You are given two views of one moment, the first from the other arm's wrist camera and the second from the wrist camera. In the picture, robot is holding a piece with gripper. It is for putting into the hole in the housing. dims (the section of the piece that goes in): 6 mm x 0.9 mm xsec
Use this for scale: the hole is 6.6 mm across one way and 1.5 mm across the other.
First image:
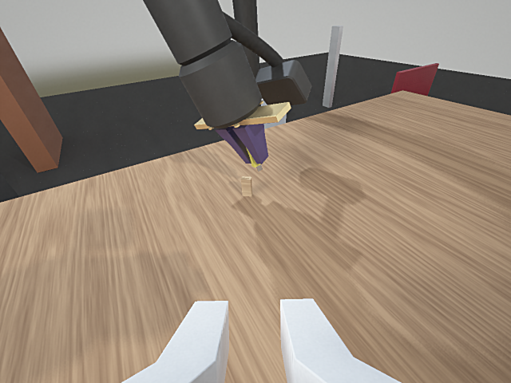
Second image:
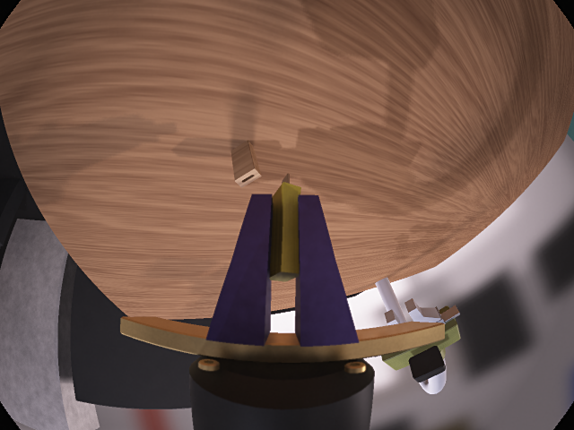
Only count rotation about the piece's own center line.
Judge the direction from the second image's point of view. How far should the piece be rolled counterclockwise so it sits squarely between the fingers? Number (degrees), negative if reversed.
24.3
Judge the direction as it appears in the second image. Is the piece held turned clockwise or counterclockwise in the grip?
clockwise
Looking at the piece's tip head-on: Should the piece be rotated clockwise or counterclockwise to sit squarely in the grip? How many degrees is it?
clockwise, 24.3 deg
